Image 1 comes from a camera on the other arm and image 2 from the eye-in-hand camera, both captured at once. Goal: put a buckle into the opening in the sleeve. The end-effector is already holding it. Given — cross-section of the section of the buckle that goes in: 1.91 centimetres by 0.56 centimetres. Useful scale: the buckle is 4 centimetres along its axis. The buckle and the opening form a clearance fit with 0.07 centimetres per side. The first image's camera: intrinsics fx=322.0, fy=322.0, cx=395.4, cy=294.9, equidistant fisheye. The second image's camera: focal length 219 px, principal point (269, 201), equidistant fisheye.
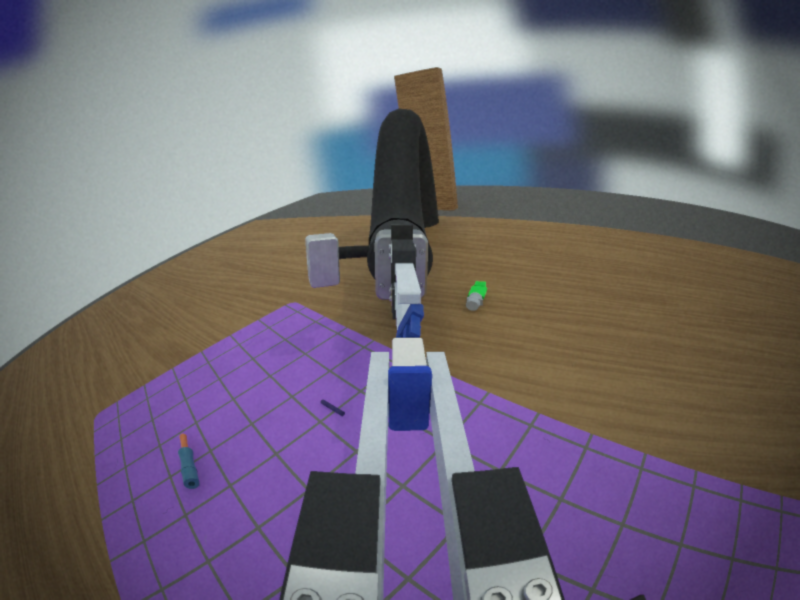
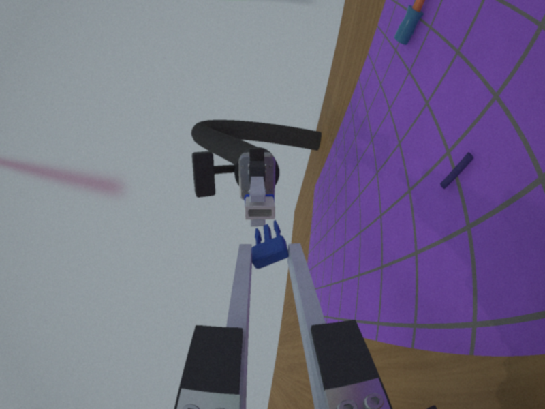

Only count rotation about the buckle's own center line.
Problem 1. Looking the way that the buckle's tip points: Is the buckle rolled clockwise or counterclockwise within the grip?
Counterclockwise

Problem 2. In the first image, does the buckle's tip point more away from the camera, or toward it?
Toward
